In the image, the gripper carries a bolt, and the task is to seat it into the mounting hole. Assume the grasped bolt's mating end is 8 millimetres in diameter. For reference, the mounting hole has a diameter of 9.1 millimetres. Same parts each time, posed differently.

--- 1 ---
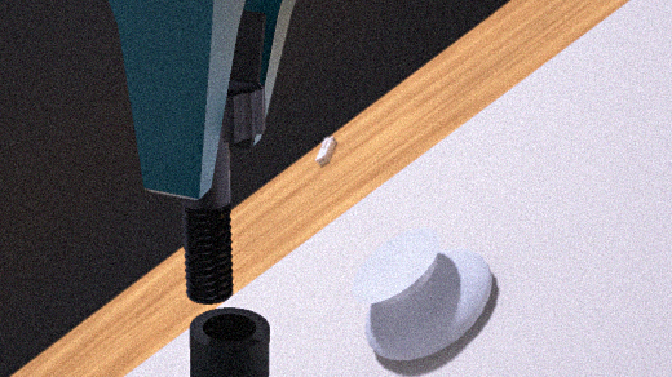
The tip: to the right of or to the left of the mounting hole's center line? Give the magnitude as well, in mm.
Left, 3 mm

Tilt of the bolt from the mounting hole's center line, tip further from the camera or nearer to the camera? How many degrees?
Nearer, 1 deg
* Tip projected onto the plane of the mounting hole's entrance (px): (210, 329)
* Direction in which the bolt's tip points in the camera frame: [0.03, 0.96, 0.27]
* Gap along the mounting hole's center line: 7 mm

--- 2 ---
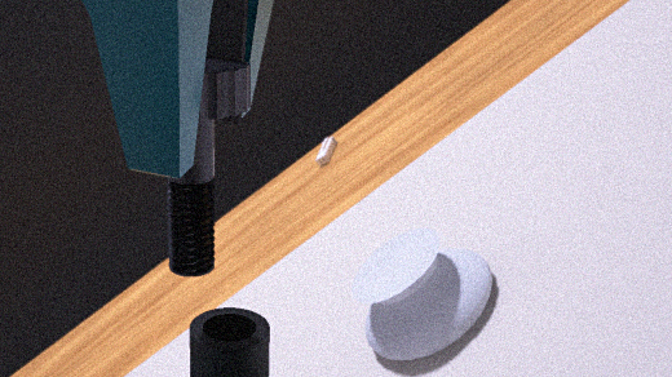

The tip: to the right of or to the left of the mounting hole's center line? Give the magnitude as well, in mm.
Left, 6 mm

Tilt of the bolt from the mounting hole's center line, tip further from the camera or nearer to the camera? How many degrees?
0 deg
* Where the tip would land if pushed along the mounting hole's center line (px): (192, 318)
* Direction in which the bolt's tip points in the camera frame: [0.00, 0.96, 0.29]
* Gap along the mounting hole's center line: 10 mm
